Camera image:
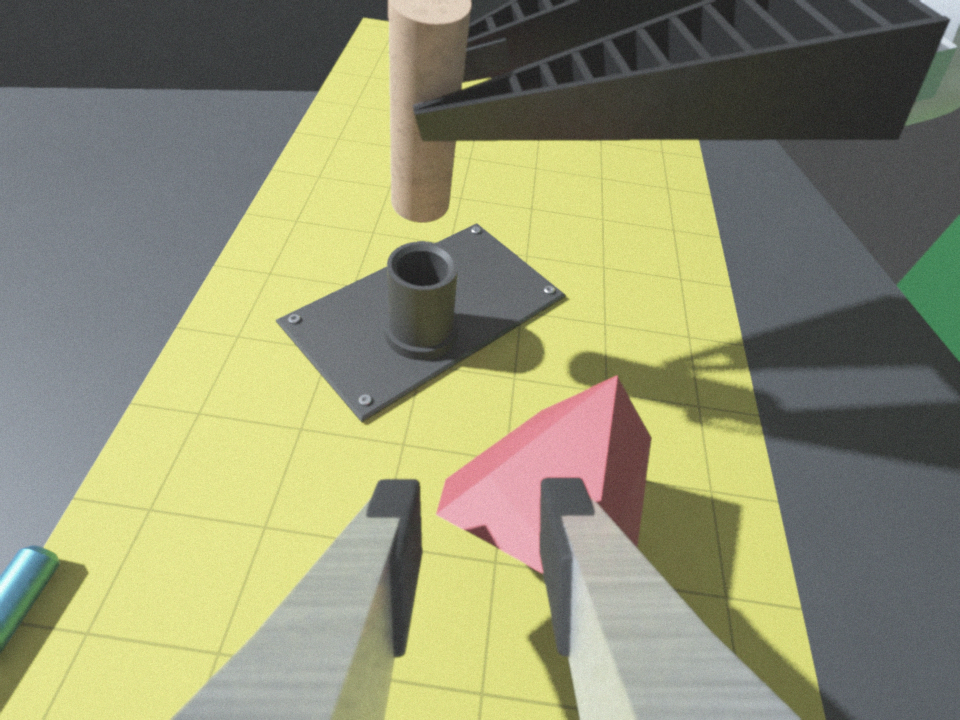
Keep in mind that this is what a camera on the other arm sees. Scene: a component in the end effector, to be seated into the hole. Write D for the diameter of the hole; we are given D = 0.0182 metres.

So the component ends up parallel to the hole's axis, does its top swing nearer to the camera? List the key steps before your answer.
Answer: If it were straight, the component would be seen about 54° from end-on
It's seen about 45° from end-on
Its top leans 54 - 45 = 9° nearer to the camera, so its tip points further from the camera
Answer: No

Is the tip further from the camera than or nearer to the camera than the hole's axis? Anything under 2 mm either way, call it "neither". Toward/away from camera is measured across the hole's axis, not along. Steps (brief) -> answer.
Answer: Tip at (420, 201), hole at (422, 264)
Gap along the axis ≈ 30.2 mm
Pushed straight in, it lands at (419, 274)
Its miss has a component of 10.1 px nearer to the camera
Scale that way ≈ 1.99 px/mm
Offset = 10.1 / 1.99 = 5.1 mm
Answer: Nearer

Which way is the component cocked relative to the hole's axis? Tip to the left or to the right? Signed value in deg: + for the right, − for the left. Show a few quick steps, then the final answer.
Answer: Tip at (420, 201)
50 mm back along its center line: (428, 42)
If it were straight, that would be at (423, 24)
The difference has a component of 4.9 px to the right
At about 4.33 px/mm, that's 4.9 / 4.33 = 1.1 mm
Its top leans asin(1.1 / 50) = 1° that way, so its tip points to the left
Answer: -1

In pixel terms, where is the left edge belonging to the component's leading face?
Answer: (391, 199)

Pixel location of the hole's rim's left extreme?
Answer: (396, 263)

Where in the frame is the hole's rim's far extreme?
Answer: (422, 247)

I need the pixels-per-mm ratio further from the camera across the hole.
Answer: 2.0

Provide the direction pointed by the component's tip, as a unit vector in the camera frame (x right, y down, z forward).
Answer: [-0.12, 0.50, 0.86]

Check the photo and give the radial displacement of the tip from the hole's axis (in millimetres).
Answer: 5.2 mm
